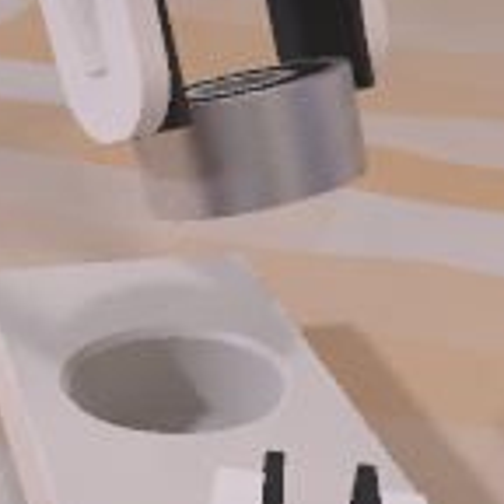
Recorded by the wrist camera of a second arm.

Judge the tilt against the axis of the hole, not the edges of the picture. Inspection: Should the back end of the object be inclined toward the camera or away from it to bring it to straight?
The back end should be inclined 10° toward the camera.

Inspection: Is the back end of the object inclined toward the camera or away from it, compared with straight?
The back end is inclined 10° away from the camera.

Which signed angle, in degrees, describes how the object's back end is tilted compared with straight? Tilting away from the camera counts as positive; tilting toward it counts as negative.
+10°

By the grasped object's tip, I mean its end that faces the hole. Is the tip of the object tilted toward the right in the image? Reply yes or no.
yes

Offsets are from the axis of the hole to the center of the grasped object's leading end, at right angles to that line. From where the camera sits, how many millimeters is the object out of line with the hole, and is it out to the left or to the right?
10.3 mm, to the right
